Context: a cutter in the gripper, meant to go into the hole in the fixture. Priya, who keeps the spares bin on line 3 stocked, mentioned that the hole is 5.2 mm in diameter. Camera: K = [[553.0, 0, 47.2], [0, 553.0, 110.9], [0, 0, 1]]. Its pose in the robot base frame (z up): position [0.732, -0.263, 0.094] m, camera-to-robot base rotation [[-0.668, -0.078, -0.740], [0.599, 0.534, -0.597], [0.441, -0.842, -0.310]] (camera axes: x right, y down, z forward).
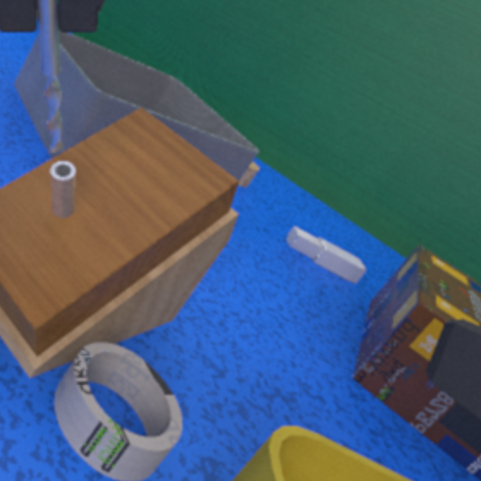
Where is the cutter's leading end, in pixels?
(55, 149)
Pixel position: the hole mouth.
(63, 170)
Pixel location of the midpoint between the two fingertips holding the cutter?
(47, 21)
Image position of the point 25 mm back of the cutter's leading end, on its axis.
(52, 86)
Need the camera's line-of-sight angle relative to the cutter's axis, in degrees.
41
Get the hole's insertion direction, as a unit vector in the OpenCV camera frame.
[0.02, 0.73, 0.68]
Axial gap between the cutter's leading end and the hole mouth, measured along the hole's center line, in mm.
9.6 mm
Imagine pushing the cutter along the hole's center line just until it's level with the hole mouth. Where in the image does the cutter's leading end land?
(56, 171)
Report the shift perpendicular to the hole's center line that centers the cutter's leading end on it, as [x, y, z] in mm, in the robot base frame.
[-1.5, 1.1, 1.0]
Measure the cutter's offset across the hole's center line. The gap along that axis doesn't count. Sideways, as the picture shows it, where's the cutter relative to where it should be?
Too far left
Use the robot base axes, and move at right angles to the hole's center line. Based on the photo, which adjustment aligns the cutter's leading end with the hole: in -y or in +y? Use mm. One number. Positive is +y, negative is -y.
1.1
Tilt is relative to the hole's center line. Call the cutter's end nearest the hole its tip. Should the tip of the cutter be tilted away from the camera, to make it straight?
No
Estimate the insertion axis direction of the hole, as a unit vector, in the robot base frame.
[-0.57, 0.00, -0.82]
